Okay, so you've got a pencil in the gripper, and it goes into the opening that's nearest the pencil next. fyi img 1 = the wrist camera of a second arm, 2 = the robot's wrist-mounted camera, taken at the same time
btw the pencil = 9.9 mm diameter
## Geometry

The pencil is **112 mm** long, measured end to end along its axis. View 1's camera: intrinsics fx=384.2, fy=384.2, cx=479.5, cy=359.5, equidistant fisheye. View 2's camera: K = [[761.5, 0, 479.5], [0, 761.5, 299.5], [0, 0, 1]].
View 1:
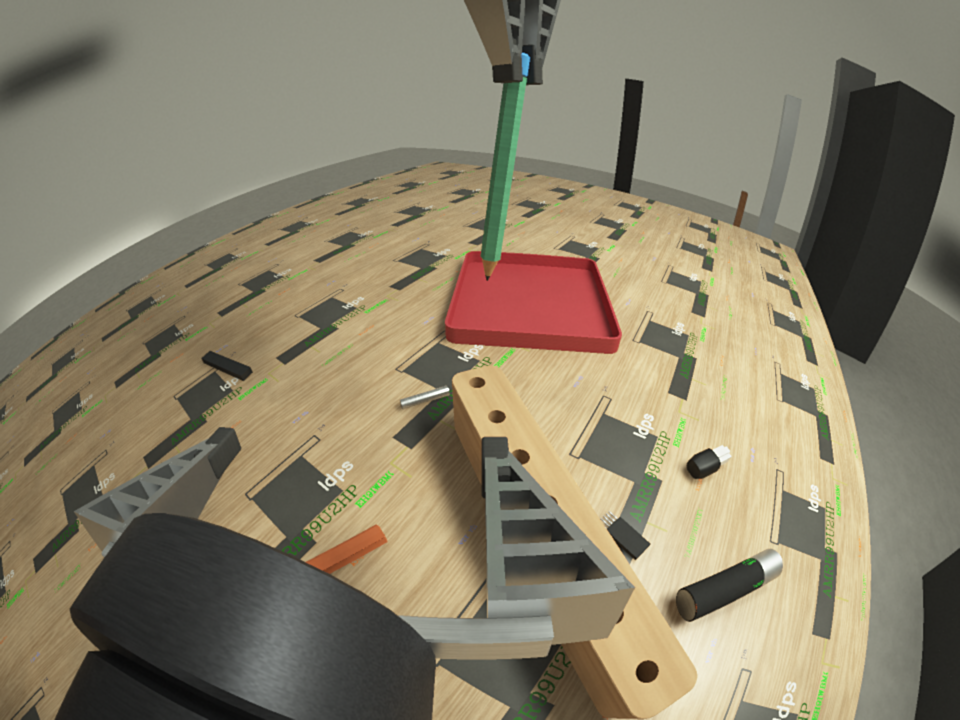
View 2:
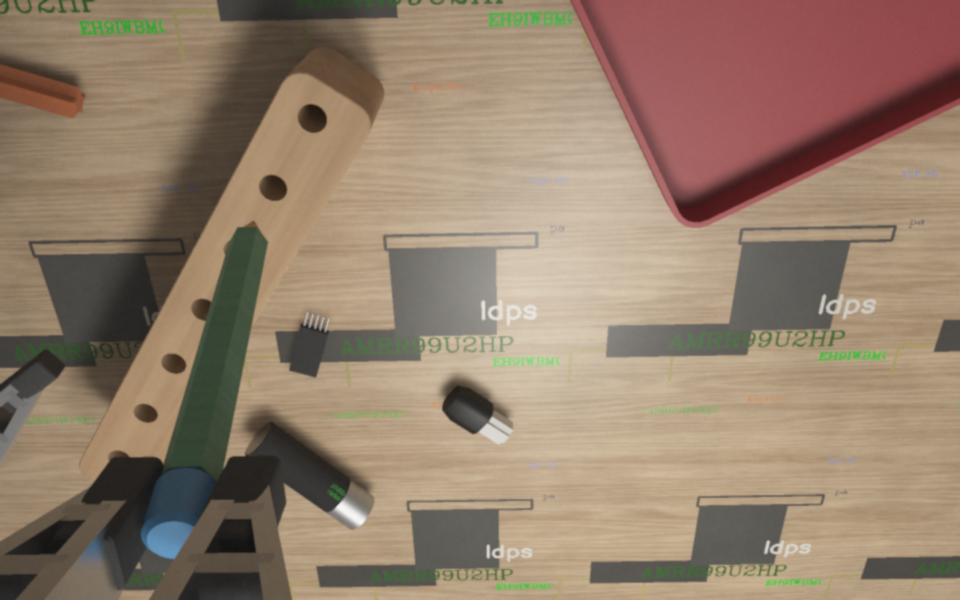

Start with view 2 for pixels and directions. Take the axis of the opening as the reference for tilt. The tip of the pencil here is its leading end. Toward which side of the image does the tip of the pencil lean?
Left
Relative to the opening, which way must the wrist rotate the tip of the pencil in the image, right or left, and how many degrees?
Right, 8 degrees
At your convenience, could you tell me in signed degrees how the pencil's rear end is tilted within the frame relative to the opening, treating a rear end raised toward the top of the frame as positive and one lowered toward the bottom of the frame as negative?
-2°
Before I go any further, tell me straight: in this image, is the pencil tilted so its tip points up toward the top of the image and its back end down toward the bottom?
Yes
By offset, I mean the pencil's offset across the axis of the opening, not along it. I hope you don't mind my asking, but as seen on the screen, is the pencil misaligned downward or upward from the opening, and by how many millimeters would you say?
Downward, 8 mm
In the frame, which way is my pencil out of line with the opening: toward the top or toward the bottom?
bottom
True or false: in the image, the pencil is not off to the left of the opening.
False
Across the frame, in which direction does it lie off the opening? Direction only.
left
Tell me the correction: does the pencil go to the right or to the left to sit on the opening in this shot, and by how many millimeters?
To the right, 3 millimeters
